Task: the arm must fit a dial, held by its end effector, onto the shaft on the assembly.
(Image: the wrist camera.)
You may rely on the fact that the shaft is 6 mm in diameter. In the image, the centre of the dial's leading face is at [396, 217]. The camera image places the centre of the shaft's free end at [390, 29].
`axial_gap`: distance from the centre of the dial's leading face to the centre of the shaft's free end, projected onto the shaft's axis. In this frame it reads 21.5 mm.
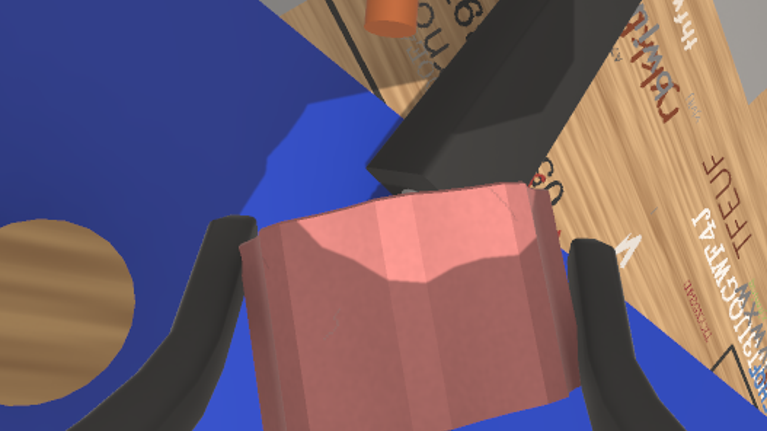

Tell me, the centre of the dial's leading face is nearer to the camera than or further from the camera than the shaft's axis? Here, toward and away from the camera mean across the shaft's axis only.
Further
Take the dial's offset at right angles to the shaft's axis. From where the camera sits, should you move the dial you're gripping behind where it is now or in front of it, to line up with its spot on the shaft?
In front
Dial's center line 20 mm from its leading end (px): [427, 398]
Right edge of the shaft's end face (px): [416, 31]
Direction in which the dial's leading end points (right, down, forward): [-0.19, -0.96, 0.18]
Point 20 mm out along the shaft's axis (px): [375, 201]
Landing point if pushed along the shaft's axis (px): [411, 36]
